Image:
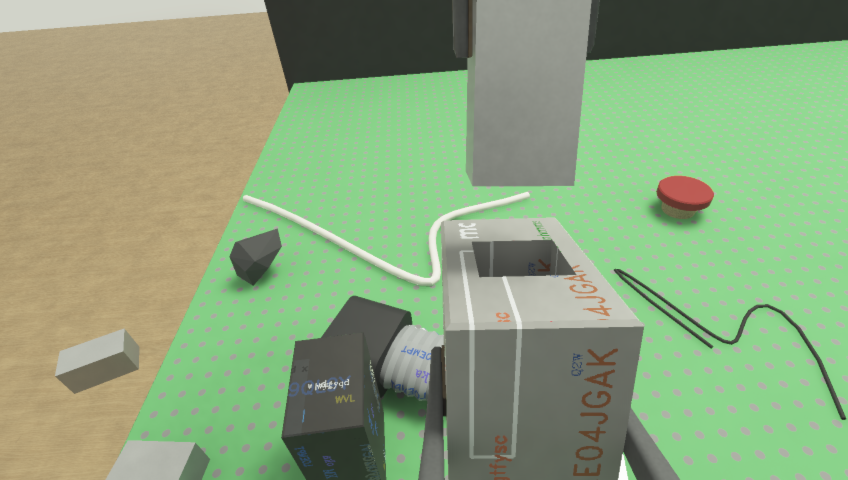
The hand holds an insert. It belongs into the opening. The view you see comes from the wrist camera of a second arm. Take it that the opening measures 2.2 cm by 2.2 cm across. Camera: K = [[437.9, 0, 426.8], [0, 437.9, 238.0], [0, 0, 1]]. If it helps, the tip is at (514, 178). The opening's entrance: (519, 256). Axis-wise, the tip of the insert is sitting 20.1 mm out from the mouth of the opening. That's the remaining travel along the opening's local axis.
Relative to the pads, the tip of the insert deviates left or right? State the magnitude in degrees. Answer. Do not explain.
1° left
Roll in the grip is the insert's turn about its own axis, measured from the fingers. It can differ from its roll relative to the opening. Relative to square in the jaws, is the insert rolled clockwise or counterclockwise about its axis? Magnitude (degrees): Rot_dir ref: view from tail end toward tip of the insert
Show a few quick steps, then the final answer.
Across its tip, its midline runs from (468, 178) to (560, 177)
Square in the fingers, that would run from (468, 178) to (560, 177)
So it's rolled about 0°
=> 0°
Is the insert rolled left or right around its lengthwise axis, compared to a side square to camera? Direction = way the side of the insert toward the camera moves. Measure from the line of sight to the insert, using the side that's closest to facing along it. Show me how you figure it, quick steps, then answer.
Across its tip, its midline runs from (468, 178) to (560, 177)
Square to the camera, that would run from (468, 176) to (561, 179)
So it's rolled about 10° right
=> Right
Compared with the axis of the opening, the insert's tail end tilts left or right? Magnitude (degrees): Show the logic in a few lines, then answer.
Tip at (514, 178)
30 mm back along its center line: (521, 38)
If it were straight, that would be at (519, 37)
The difference has a component of 1.7 px right
At about 4.84 px/mm, that's 1.7 / 4.84 = 0.4 mm
Its tail end leans asin(0.4 / 30) = 1° that way, so its tip points left
=> 1° right
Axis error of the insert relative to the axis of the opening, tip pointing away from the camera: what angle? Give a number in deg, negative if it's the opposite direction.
-4
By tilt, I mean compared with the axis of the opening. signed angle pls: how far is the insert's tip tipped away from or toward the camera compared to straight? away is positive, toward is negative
-4°
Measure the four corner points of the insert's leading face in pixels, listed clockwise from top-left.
(465, 171), (548, 171), (574, 186), (472, 186)
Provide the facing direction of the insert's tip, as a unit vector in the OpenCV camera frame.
[0.01, 0.96, 0.30]
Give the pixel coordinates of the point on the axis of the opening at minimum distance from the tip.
(522, 177)
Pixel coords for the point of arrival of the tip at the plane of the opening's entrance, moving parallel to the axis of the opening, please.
(511, 256)
